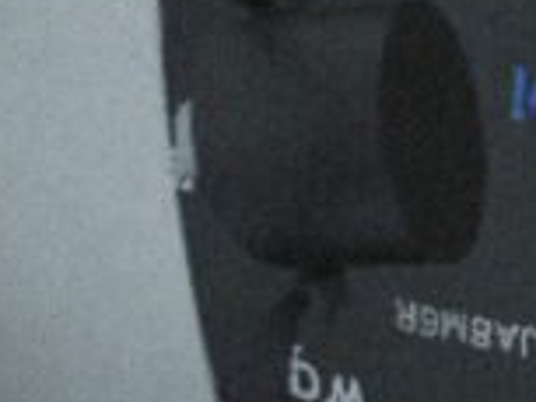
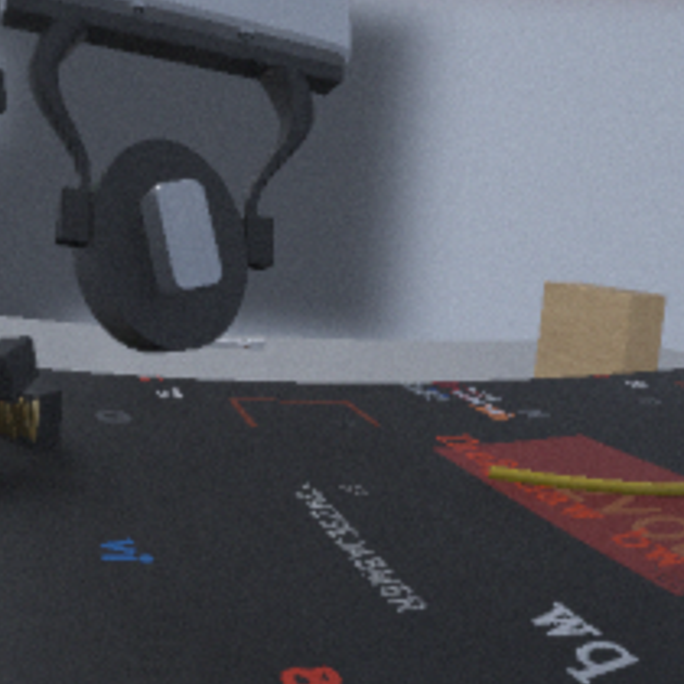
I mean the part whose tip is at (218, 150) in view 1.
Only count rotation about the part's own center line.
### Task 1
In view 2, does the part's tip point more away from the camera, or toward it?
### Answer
Toward
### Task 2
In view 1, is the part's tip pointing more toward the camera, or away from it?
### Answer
Away
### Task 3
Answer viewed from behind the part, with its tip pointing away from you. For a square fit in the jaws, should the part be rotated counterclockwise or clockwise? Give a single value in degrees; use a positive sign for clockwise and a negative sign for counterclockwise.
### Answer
-17
